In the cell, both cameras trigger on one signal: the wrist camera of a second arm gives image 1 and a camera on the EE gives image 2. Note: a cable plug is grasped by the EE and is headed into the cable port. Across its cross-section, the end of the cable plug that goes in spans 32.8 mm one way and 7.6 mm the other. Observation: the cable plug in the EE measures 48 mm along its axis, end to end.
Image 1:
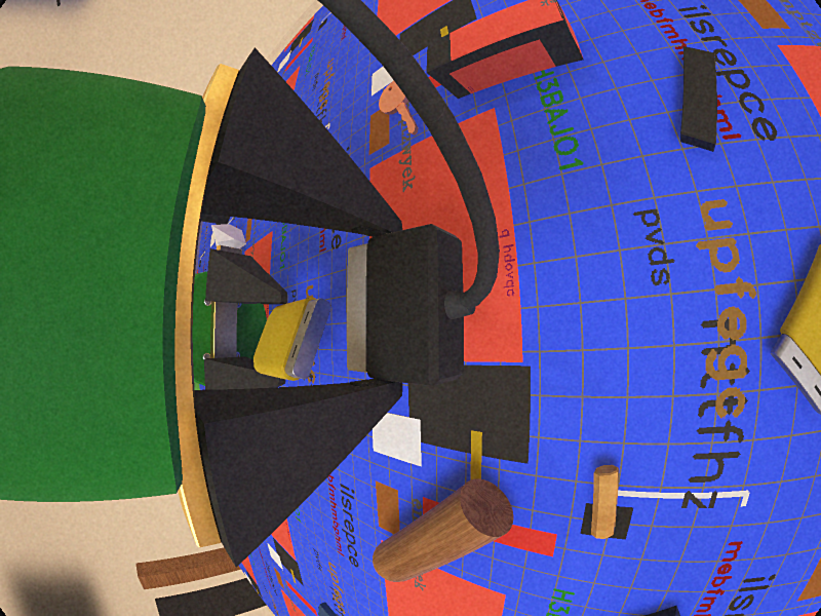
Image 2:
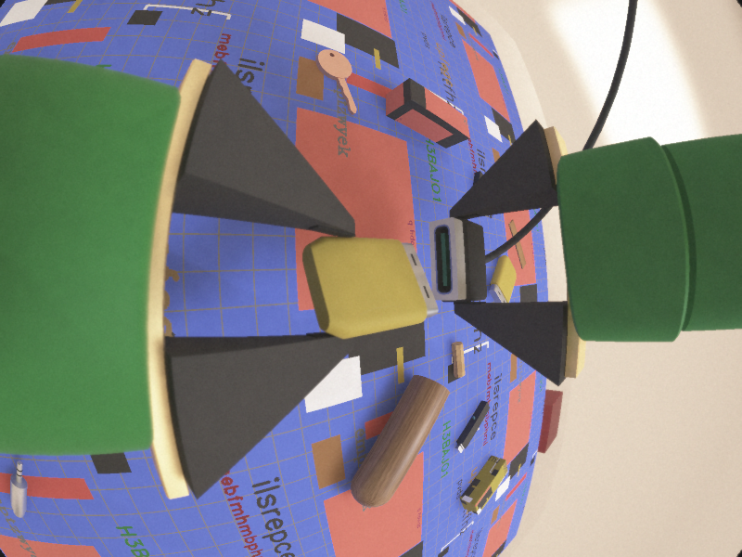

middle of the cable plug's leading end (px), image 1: (312,337)
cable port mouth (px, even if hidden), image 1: (363,309)
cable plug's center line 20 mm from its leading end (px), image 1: (290,338)
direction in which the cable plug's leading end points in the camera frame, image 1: [0.73, -0.10, -0.67]
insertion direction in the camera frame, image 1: [0.81, -0.04, -0.59]
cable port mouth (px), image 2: (443,259)
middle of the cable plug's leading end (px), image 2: (419,279)
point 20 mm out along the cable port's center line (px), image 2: (419,256)
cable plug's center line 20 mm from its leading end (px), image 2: (383,281)
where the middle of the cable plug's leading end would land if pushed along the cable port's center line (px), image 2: (449,279)
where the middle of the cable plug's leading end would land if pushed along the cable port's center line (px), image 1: (356,339)

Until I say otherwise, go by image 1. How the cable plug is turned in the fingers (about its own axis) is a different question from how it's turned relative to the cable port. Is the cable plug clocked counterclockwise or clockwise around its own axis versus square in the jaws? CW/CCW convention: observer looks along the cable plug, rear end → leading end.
counterclockwise

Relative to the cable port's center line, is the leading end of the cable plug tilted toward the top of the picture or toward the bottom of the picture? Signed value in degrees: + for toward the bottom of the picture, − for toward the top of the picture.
-3

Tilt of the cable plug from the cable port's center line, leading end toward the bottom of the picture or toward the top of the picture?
up

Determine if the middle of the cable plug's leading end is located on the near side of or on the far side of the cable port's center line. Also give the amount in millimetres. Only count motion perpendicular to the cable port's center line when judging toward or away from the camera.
near side, 3 mm

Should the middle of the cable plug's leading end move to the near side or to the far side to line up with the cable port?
far side

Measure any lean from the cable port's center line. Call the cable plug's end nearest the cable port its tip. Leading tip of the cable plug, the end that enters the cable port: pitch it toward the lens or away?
Away

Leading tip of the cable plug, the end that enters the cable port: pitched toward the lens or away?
Toward the lens

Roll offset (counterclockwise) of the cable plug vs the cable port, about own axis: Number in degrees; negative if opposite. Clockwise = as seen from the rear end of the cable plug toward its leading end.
23

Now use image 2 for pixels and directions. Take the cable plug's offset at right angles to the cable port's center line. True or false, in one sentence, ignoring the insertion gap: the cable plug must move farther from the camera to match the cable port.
True, it must move farther from the camera.

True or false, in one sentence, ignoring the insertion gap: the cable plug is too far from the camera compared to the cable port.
False, it is not too far from the camera.

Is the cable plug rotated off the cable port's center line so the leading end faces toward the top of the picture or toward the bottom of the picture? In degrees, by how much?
up, 4 degrees

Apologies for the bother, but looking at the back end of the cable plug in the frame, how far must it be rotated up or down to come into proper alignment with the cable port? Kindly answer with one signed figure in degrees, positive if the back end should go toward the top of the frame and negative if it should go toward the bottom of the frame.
+4°
